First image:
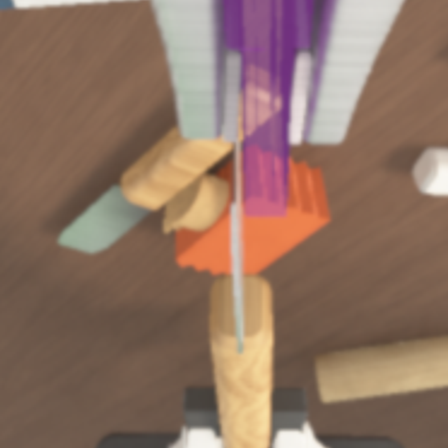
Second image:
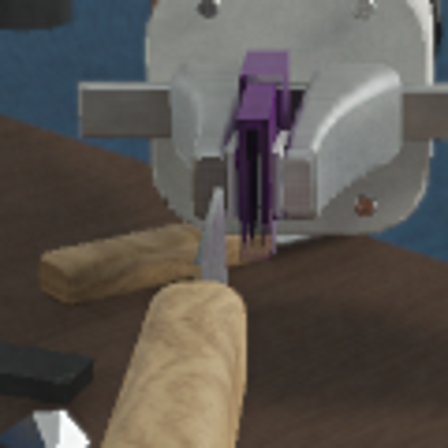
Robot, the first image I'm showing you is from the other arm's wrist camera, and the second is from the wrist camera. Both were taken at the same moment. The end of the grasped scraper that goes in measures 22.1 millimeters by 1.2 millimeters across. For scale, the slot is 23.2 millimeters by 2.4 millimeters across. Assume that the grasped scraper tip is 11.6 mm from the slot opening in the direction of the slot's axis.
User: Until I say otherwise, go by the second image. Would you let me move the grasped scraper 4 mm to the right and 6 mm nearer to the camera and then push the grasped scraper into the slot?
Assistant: Yes. It's already straight, so go ahead.
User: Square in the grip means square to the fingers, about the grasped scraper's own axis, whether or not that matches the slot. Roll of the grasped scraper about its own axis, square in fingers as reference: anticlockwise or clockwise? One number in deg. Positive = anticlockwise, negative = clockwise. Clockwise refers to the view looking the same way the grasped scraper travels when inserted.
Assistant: 0.0
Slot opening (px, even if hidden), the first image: (263, 143)
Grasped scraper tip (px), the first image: (234, 163)
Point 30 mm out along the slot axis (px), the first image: (263, 247)
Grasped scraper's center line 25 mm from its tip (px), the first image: (237, 241)
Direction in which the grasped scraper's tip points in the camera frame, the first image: [-0.04, -0.72, -0.70]
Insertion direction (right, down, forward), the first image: [-0.04, -0.72, -0.70]
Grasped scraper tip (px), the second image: (224, 238)
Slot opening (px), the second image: (254, 191)
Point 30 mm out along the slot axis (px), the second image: (245, 238)
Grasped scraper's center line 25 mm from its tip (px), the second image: (213, 281)
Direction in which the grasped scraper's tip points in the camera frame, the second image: [-0.02, -0.34, 0.94]
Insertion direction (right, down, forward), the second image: [-0.02, -0.34, 0.94]
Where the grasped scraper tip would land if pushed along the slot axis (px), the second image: (228, 220)
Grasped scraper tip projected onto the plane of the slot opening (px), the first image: (232, 117)
